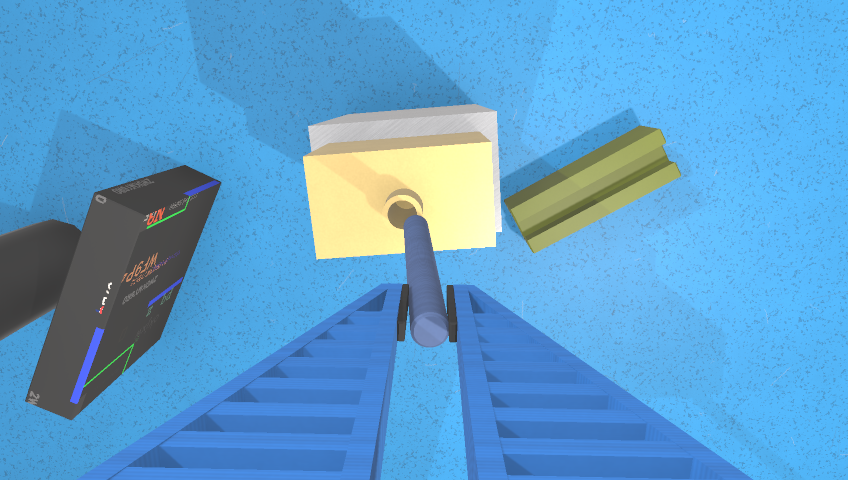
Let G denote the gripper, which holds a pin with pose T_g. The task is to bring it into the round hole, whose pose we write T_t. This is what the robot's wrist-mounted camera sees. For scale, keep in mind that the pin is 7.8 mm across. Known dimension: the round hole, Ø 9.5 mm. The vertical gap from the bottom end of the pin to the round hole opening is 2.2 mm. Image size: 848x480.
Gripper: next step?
Swing the pin's back end 3.8 deg left and 2.9 deg up in the image, pivoting on its tip. Shift the pin 0.4 cm left and 0.3 cm up in the image. Then guide it straight in.

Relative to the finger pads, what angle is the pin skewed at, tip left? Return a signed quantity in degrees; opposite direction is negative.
+3.8

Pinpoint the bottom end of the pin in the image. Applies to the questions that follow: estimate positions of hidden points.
(415, 226)

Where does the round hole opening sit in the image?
(402, 214)

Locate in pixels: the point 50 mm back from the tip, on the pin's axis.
(424, 286)

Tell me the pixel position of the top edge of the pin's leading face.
(415, 216)

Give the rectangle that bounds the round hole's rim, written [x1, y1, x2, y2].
[387, 200, 417, 229]

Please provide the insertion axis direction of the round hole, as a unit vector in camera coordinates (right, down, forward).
[0.01, -0.27, 0.96]

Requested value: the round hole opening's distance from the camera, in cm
18.1 cm

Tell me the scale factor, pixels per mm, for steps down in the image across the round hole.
3.1

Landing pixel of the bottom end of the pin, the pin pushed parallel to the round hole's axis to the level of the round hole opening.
(415, 224)

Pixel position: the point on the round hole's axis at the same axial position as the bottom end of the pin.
(401, 216)

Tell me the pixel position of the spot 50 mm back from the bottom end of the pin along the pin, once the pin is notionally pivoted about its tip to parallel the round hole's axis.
(409, 276)
